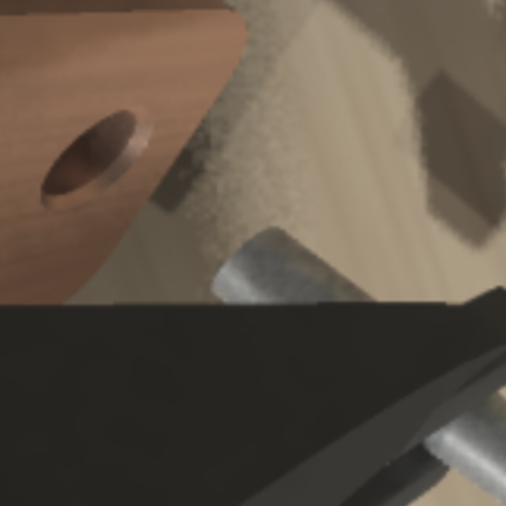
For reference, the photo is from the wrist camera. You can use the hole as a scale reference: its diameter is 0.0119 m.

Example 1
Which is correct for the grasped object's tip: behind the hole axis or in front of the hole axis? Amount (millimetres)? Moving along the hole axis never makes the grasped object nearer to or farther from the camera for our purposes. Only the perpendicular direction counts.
Behind, 1 mm
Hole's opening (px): (98, 159)
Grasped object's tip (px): (246, 259)
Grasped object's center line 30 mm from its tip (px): (479, 432)
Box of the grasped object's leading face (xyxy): [211, 225, 280, 292]
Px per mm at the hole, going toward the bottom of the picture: 10.0
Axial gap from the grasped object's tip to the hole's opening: 17 mm
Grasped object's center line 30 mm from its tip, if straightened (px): (479, 432)
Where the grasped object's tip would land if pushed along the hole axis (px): (106, 154)
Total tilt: 2°
